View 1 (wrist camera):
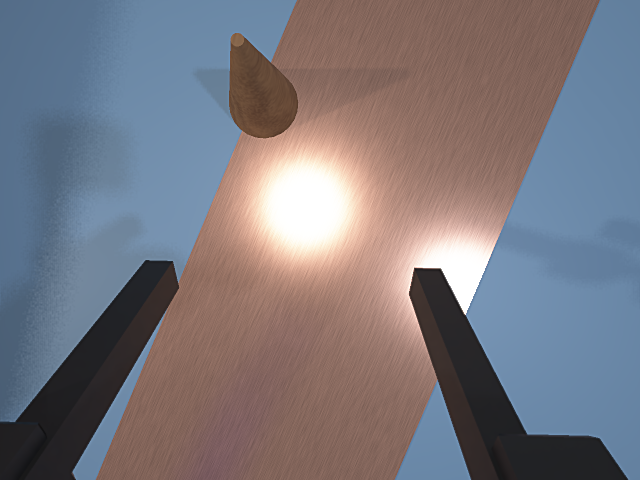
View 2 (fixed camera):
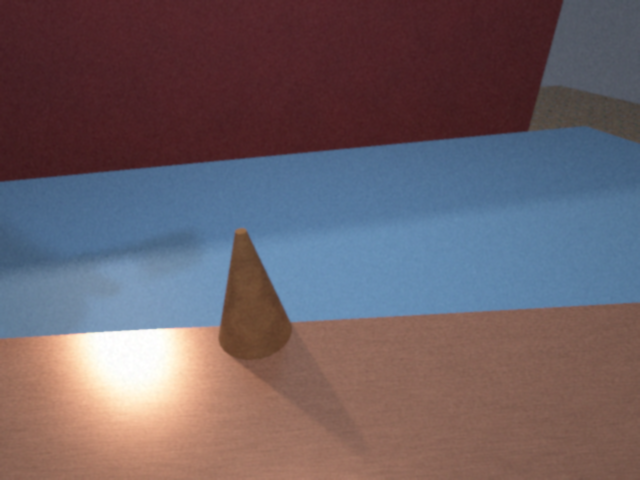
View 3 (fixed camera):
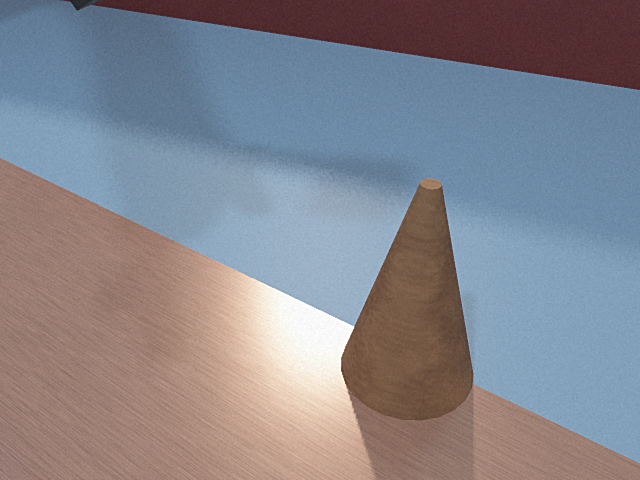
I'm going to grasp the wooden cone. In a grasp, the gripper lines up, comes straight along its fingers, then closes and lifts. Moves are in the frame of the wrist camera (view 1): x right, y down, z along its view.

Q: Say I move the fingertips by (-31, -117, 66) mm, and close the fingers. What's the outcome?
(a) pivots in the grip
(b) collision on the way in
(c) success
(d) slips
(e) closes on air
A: c

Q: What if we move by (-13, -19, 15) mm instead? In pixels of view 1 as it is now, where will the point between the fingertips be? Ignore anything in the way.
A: (266, 227)

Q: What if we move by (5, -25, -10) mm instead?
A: (307, 207)

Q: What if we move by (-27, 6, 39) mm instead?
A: (245, 281)
